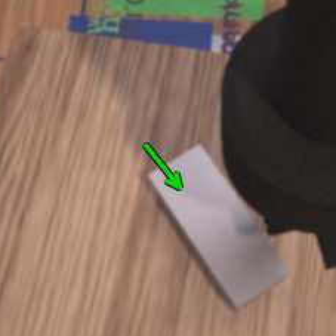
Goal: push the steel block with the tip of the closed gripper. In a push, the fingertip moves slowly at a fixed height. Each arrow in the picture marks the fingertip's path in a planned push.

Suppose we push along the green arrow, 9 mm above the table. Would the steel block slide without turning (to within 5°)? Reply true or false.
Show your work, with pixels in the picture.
The push goes from [146, 145] to [179, 186].
In the picture, it goes mostly down.
The center of mass is at [217, 230].
The push's line passes through the center of mass.
Pushing down, through the center of mass, slides it with almost no turn.
Answer: true
